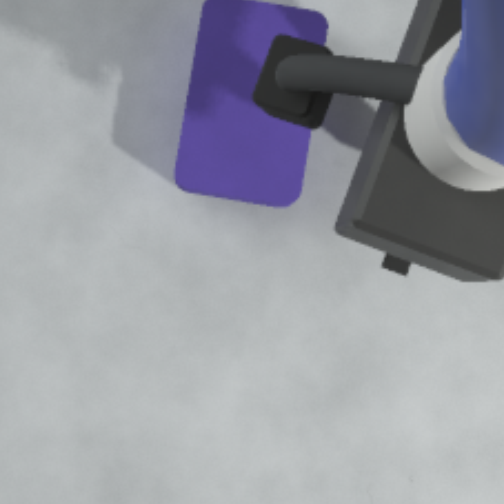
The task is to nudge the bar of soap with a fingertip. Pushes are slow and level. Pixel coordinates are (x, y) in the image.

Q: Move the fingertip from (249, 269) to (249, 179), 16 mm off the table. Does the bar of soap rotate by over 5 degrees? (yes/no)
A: no
